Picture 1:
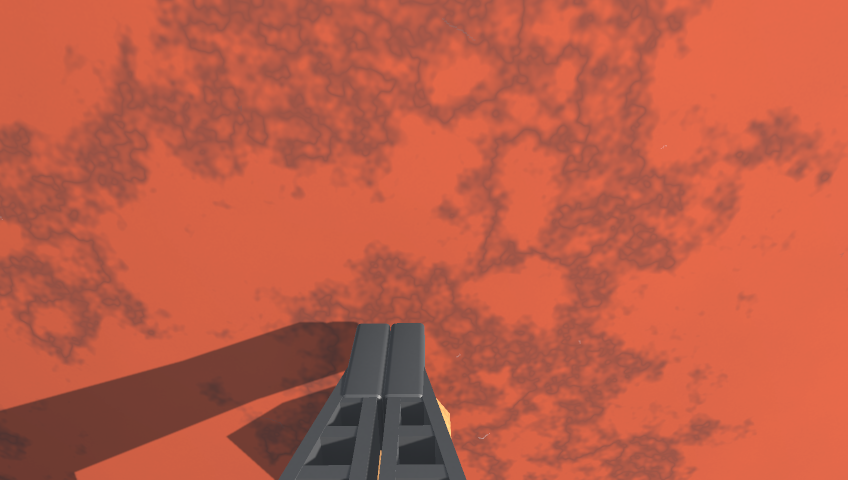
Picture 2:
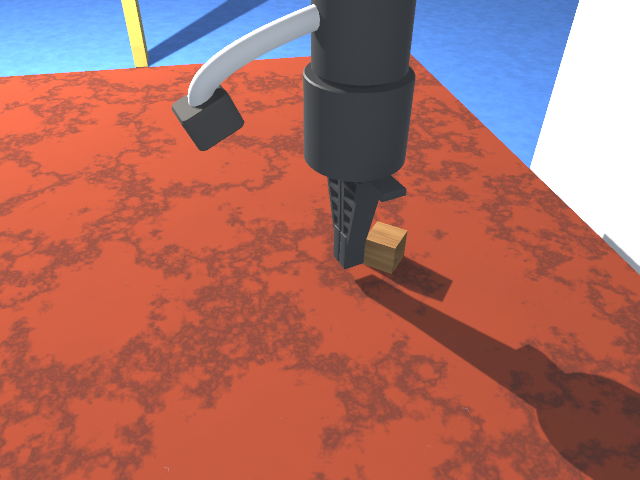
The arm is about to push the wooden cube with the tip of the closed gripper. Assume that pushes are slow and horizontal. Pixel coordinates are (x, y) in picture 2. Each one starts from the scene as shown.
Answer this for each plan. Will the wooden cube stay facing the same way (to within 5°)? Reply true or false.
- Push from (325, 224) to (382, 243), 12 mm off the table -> false
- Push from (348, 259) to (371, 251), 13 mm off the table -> false
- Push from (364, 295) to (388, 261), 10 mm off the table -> false
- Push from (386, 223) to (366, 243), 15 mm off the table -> false
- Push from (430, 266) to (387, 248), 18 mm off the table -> false
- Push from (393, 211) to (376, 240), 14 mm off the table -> false
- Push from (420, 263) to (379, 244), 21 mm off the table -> false
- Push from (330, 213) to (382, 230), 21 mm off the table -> false
